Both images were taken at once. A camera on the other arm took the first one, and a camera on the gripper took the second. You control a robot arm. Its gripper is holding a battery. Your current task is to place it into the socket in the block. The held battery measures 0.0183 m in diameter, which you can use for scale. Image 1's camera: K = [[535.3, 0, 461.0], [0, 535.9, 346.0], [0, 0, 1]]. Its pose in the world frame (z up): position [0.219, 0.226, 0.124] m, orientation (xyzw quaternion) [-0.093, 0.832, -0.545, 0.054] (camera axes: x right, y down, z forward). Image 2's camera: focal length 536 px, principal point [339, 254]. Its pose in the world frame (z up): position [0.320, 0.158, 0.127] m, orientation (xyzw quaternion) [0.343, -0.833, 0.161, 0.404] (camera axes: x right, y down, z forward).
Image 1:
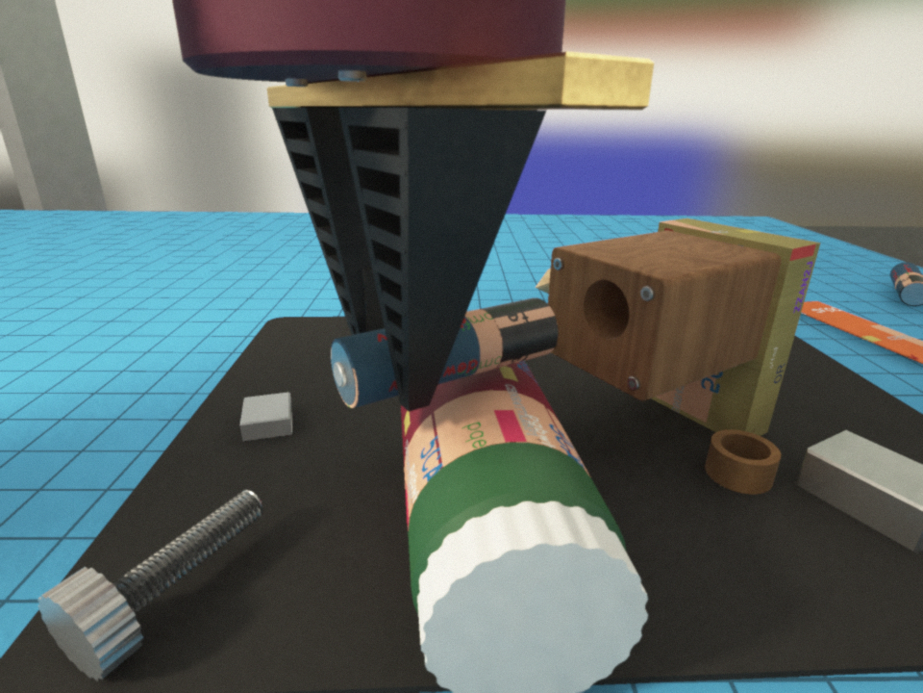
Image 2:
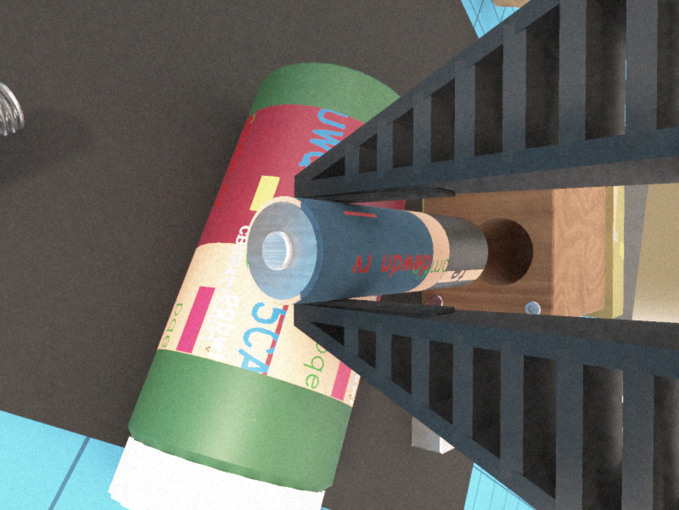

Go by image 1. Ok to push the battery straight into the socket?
Yes. It's lined up and straight, so guide it straight in.
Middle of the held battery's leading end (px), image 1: [539, 326]
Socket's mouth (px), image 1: [605, 310]
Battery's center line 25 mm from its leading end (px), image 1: [473, 342]
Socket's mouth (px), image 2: [499, 252]
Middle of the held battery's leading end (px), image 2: [455, 251]
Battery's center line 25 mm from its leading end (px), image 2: [405, 251]
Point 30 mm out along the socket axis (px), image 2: [454, 251]
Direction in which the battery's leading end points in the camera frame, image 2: [0.62, 0.00, 0.78]
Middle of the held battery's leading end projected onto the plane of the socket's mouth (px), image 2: [498, 252]
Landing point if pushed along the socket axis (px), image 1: [605, 310]
